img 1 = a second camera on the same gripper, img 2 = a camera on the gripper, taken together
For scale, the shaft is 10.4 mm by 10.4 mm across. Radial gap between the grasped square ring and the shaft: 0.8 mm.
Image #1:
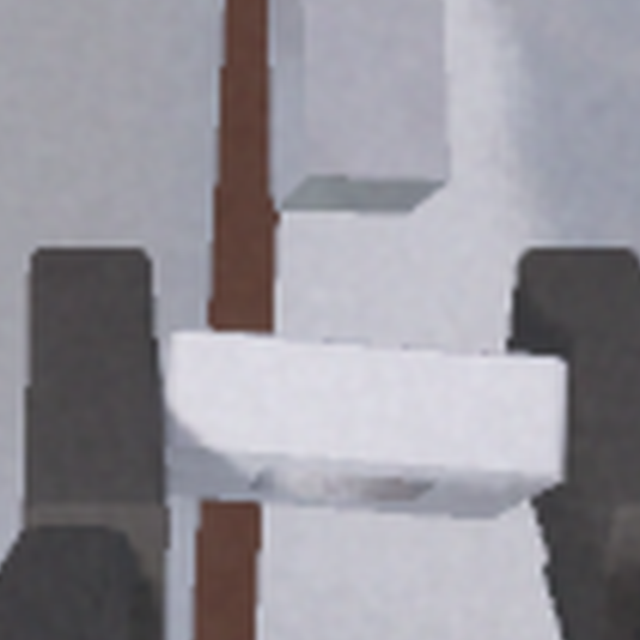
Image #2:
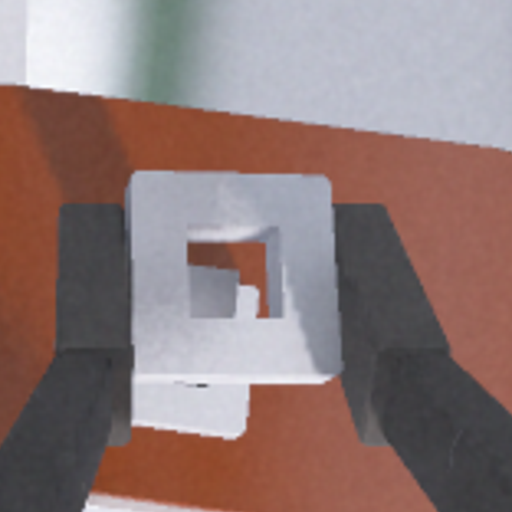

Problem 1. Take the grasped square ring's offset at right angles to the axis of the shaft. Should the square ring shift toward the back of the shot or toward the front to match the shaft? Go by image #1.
Toward the back
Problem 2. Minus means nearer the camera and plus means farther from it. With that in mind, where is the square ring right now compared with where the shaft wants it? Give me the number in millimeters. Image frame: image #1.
-1.1 mm
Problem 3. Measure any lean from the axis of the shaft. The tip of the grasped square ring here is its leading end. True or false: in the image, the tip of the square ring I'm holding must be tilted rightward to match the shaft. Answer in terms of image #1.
False
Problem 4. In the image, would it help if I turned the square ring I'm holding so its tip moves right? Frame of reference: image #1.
No
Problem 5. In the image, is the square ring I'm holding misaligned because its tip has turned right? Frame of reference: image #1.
Yes
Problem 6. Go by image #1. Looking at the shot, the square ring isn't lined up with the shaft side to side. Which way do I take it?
Right
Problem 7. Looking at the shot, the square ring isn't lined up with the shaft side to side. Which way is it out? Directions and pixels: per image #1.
Left
